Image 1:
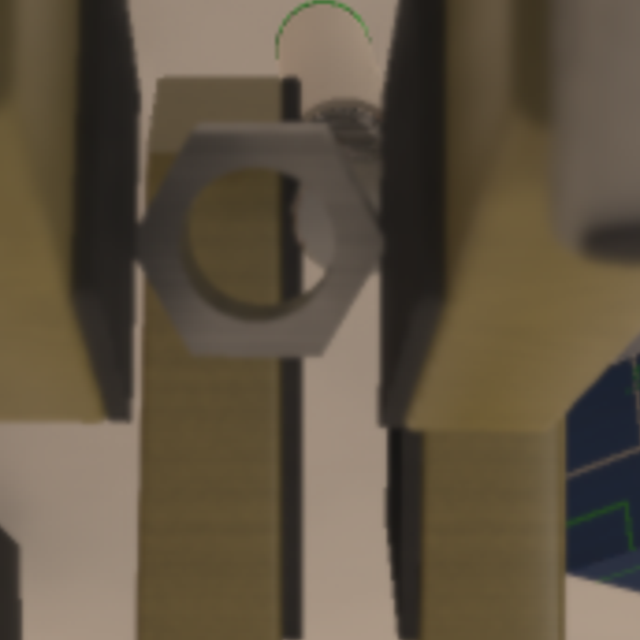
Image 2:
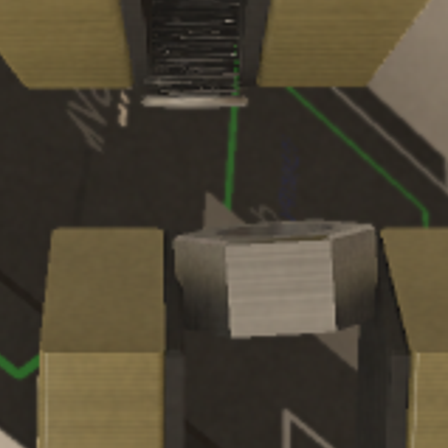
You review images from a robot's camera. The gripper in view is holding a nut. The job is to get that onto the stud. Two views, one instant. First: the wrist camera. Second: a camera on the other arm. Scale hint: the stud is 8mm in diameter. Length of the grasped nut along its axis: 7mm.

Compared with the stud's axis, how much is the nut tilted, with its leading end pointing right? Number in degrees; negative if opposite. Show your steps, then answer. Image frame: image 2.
Leading end at (273, 229)
10 mm back along its center line: (282, 365)
If it were straight, that would be at (274, 366)
The difference has a component of 7.8 px right
At about 13.7 px/mm, that's 7.8 / 13.7 = 0.6 mm
Its tail end leans asin(0.6 / 10) = 3° that way, so its leading end points left
Answer: -3
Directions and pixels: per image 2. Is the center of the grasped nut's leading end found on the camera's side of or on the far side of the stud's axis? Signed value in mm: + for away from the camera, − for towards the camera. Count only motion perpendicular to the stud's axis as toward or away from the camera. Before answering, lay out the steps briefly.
Leading end at (273, 229), stud at (195, 106)
Gap along the axis ≈ 9.1 mm
Pushed straight on, it lands at (273, 106)
Its miss has a component of 0.3 px away from the camera
Scale that way ≈ 0.37 px/mm
Offset = 0.3 / 0.37 = 0.8 mm
Answer: +0.8
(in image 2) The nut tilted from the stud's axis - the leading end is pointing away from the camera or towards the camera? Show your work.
Leading end at (273, 229)
10 mm back along its center line: (282, 365)
If it were straight, that would be at (274, 366)
The difference has a component of 0.8 px away from the camera
At about 1.42 px/mm, that's 0.8 / 1.42 = 0.6 mm
Its tail end leans asin(0.6 / 10) = 3° that way, so its leading end points towards the camera
Answer: towards
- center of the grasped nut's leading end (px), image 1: (263, 231)
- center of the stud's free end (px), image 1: (355, 218)
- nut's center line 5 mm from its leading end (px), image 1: (258, 241)
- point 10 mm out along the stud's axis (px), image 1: (361, 247)
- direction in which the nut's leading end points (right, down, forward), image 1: [0.09, -0.17, 0.98]
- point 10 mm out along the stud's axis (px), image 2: (195, 242)
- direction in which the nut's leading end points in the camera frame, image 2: [-0.06, -1.00, 0.02]
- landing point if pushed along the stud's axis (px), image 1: (263, 205)
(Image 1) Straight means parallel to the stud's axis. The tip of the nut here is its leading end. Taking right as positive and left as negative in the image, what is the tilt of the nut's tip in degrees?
3°
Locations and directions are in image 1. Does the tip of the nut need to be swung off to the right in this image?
No.
